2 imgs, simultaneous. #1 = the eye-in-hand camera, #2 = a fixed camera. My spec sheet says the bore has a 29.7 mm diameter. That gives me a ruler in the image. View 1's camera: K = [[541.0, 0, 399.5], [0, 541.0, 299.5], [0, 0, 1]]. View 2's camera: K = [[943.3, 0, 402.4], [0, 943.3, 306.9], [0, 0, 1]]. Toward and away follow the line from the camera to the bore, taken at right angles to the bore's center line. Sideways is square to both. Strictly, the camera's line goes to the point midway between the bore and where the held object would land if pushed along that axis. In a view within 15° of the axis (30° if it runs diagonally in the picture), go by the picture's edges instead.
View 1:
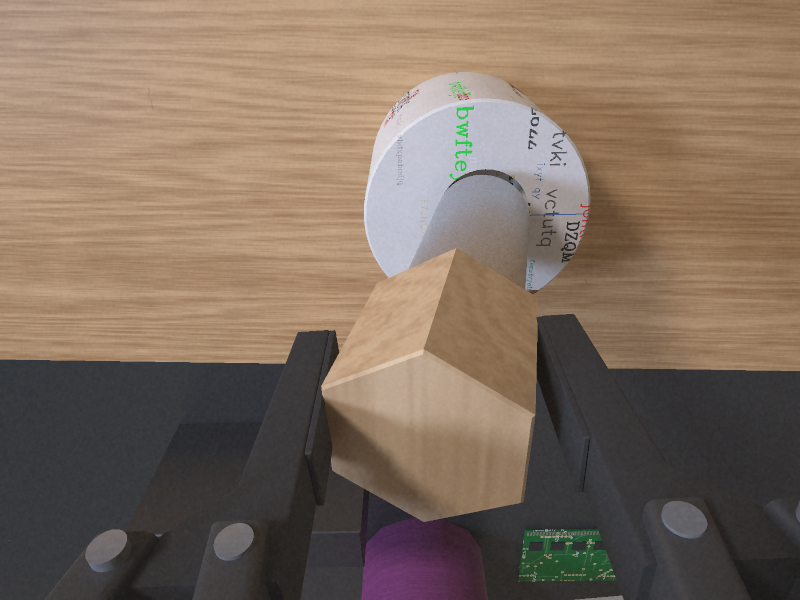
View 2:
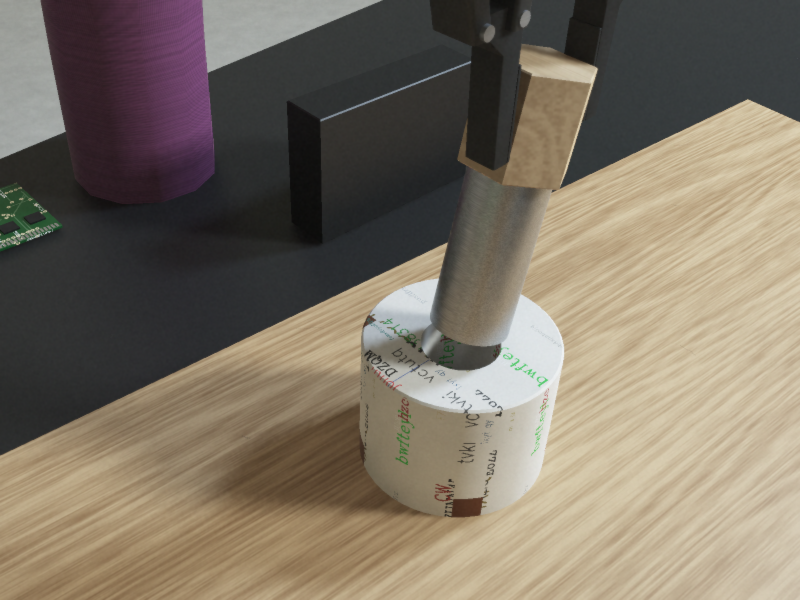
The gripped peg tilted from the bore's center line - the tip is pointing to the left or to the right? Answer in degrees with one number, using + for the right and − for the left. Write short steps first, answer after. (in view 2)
Tip at (469, 323)
50 mm back along its center line: (503, 197)
If it were straight, that would be at (482, 206)
The difference has a component of 20.7 px to the right
At about 3.04 px/mm, that's 20.7 / 3.04 = 6.8 mm
Its tail end leans asin(6.8 / 50) = 8° that way, so its tip points to the left
So: -8

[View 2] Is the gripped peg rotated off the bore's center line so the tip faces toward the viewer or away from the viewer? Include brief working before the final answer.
Tip at (469, 323)
50 mm back along its center line: (503, 197)
If it were straight, that would be at (482, 206)
The difference has a component of 14.5 px away from the viewer
At about 1.65 px/mm, that's 14.5 / 1.65 = 8.8 mm
Its tail end leans asin(8.8 / 50) = 10° that way, so its tip points toward the viewer
So: Toward

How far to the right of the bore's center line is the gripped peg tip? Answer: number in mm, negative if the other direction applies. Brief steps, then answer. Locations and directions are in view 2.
Tip at (469, 323), bore at (461, 342)
Gap along the axis ≈ 9.4 mm
Pushed straight in, it lands at (467, 343)
Its miss has a component of 5.9 px to the right
Scale that way ≈ 2.74 px/mm
Offset = 5.9 / 2.74 = 2.2 mm
So: 2.2

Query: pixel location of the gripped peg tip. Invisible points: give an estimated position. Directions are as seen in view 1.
(482, 220)

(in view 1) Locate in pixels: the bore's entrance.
(482, 213)

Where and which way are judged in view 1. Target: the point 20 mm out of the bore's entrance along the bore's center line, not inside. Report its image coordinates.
(491, 238)

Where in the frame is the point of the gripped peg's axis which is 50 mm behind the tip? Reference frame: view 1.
(461, 301)

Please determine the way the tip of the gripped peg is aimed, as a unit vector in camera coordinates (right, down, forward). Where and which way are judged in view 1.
[0.23, -0.51, 0.83]

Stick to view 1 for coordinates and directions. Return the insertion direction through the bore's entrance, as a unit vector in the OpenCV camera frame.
[0.00, -0.51, 0.86]

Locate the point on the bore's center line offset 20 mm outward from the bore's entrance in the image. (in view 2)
(465, 300)

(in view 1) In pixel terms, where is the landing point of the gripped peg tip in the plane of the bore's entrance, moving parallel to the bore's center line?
(478, 209)
